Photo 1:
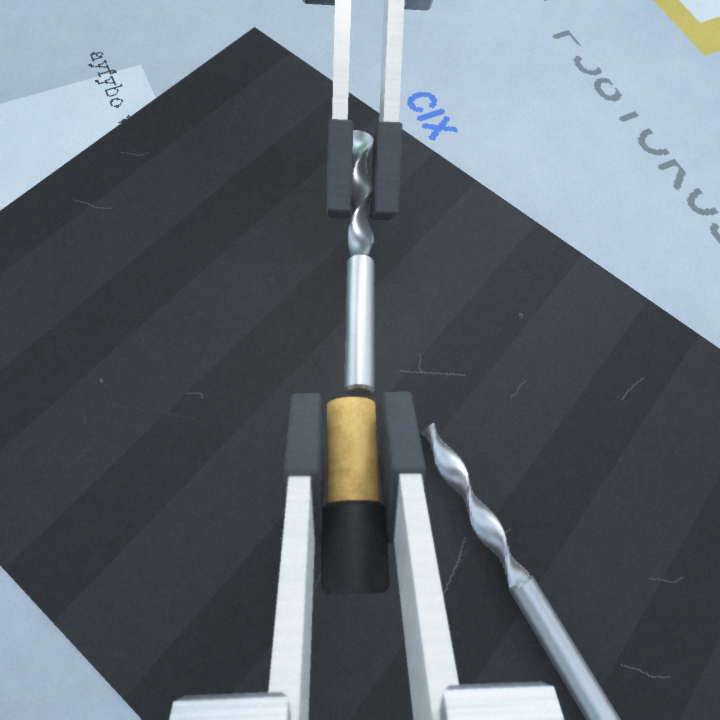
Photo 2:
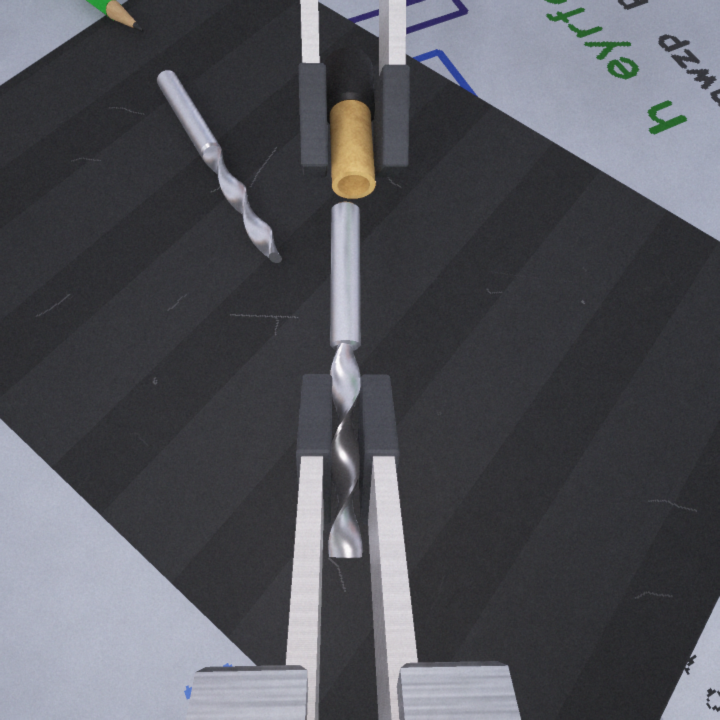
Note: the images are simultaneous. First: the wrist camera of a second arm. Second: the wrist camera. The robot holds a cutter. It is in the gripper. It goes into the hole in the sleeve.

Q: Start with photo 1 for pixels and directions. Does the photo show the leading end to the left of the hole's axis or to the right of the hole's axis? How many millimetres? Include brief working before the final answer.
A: Leading end at (359, 392), hole at (351, 404)
Gap along the axis ≈ 4.6 mm
Pushed straight in, it lands at (359, 409)
Its miss has a component of 8.6 px to the right
Scale that way ≈ 3.91 px/mm
Offset = 8.6 / 3.91 = 2.2 mm
=> right, 2.2 mm
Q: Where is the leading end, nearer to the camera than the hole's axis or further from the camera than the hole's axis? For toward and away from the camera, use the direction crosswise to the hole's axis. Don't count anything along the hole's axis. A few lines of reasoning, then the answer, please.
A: Photo 1: leading end at (359, 392), hole at (351, 404)
Photo 2: leading end at (345, 208), hole at (353, 185)
Let g be the gap along the axis, d the offset away from photo 1's camera, and s the offset to the right in photo 1
s ≈ 2.2 mm
In photo 1 it looks 3.1 mm out along the axis: 0.95 g - 0.31 d = 3.1
In photo 2 it looks 6.0 mm out along the axis: 0.8 g + 0.6 d - 0.07 s = 6.0
Solving: g = 4.6 mm, d = 4.1 mm
=> further
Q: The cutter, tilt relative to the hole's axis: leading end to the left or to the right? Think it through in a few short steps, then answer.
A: Leading end at (359, 392)
50 mm back along its center line: (360, 238)
If it were straight, that would be at (354, 235)
The difference has a component of 6.1 px to the right
At about 3.31 px/mm, that's 6.1 / 3.31 = 1.8 mm
Its back end leans asin(1.8 / 50) = 2° that way, so its leading end points to the left
=> left
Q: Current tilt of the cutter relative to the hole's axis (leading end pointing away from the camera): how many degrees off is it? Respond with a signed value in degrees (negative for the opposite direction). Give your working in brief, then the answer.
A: Leading end at (359, 392)
50 mm back along its center line: (360, 238)
If it were straight, that would be at (354, 235)
The difference has a component of 2.9 px further from the camera
At about 2.02 px/mm, that's 2.9 / 2.02 = 1.4 mm
Its back end leans asin(1.4 / 50) = 2° that way, so its leading end points nearer to the camera
=> -2
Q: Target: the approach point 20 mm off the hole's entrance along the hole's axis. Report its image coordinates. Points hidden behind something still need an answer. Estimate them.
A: (349, 333)
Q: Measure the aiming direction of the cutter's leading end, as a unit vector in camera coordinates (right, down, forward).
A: [-0.01, 0.91, -0.42]
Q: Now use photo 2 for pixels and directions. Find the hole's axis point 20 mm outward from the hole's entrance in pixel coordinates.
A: (356, 248)
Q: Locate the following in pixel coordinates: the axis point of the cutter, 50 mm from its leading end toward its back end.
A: (345, 378)
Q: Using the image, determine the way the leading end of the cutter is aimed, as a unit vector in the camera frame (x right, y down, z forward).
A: [-0.01, -0.96, 0.29]
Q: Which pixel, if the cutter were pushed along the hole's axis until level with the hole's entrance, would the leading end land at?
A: (344, 194)
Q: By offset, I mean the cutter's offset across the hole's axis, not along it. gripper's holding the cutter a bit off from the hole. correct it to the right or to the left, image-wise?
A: to the right
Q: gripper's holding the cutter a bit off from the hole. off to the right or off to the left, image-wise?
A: to the left
